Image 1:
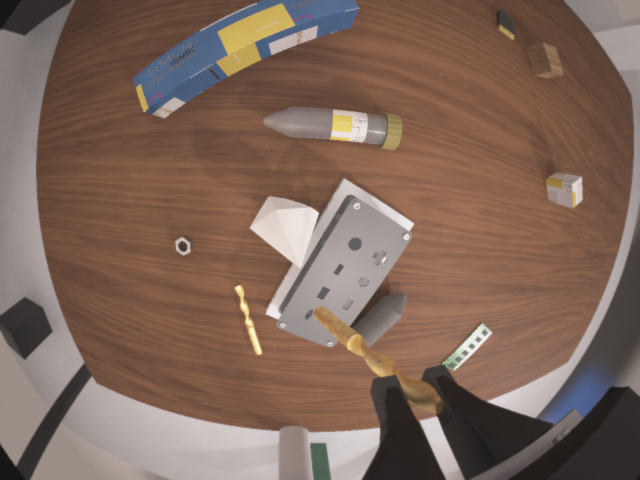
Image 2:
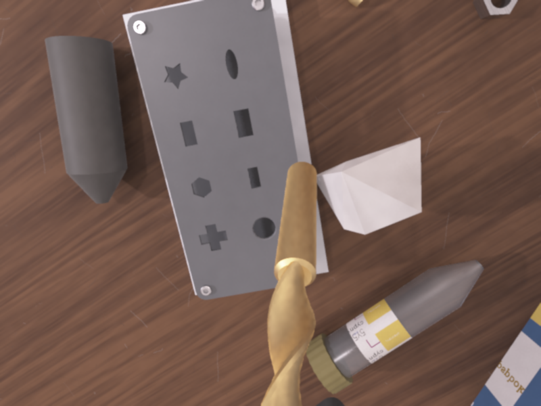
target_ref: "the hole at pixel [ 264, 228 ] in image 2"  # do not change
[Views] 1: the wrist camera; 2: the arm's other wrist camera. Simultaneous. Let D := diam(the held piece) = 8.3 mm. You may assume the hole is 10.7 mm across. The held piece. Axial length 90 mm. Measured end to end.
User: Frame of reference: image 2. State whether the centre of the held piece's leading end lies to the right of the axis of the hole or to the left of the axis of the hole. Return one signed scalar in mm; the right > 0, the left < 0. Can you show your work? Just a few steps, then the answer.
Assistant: Leading end at (302, 173), hole at (264, 228)
Gap along the axis ≈ 61.3 mm
Pushed straight in, it lands at (289, 151)
Its miss has a component of 24.7 px to the right
Scale that way ≈ 2.14 px/mm
Offset = 24.7 / 2.14 = 11.5 mm
Answer: 11.5
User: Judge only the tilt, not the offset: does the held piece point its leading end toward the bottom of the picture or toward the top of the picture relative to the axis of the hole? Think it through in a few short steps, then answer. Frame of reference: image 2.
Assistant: Leading end at (302, 173)
50 mm back along its center line: (291, 317)
If it were straight, that would be at (333, 225)
The difference has a component of 101.0 px toward the bottom of the picture
At about 5.67 px/mm, that's 101.0 / 5.67 = 17.8 mm
Its rear end leans asin(17.8 / 50) = 21° that way, so its leading end points toward the top of the picture
Answer: up
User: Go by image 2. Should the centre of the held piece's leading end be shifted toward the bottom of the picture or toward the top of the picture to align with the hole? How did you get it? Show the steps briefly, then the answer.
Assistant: Leading end at (302, 173), hole at (264, 228)
Gap along the axis ≈ 61.3 mm
Pushed straight in, it lands at (289, 151)
Its miss has a component of 76.7 px toward the top of the picture
Scale that way ≈ 2.09 px/mm
Offset = 76.7 / 2.09 = 36.7 mm
Answer: down
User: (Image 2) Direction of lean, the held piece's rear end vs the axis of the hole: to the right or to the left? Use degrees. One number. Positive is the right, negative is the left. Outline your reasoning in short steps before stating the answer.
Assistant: Leading end at (302, 173)
50 mm back along its center line: (291, 317)
If it were straight, that would be at (333, 225)
The difference has a component of 35.6 px to the left
At about 6.14 px/mm, that's 35.6 / 6.14 = 5.8 mm
Its rear end leans asin(5.8 / 50) = 7° that way, so its leading end points to the right
Answer: -7
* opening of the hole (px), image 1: (355, 243)
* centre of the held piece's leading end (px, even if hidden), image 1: (319, 312)
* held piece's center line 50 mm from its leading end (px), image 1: (368, 353)
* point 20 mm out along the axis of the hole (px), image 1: (361, 252)
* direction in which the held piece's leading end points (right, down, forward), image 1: [-0.43, -0.08, 0.90]
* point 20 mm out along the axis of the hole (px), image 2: (264, 243)
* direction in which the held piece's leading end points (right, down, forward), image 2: [0.11, -0.57, 0.82]
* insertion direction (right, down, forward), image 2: [-0.01, -0.24, 0.97]
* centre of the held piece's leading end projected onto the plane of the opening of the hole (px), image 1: (314, 268)
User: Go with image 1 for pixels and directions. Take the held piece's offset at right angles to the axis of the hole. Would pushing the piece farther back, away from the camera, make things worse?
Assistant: Yes
